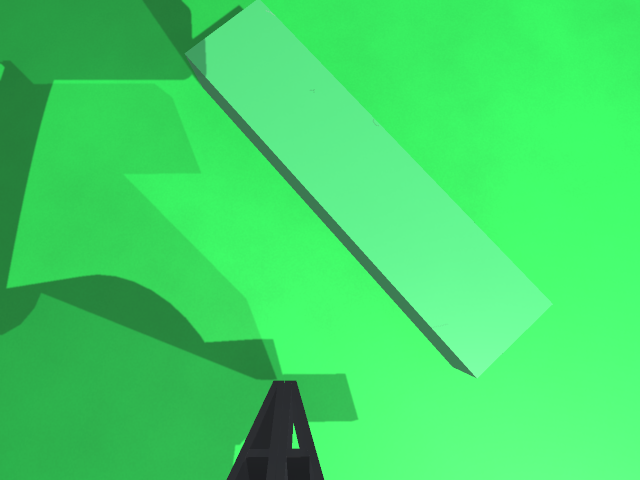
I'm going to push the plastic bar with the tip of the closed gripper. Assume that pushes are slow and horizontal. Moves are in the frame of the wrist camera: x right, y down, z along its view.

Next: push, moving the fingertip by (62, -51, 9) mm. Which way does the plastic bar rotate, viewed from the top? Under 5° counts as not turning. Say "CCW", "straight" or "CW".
CCW
